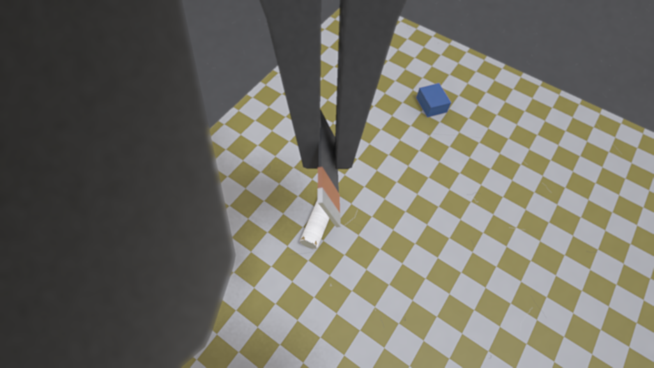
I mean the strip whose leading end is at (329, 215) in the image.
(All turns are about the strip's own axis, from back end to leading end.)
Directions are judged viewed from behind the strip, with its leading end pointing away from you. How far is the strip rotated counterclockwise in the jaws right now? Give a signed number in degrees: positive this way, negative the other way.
-18.5
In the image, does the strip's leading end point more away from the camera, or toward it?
Toward
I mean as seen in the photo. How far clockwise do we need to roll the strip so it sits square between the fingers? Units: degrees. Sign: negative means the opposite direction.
+18.5
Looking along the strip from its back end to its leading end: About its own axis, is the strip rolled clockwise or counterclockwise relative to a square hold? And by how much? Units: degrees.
Clockwise, 18.5°
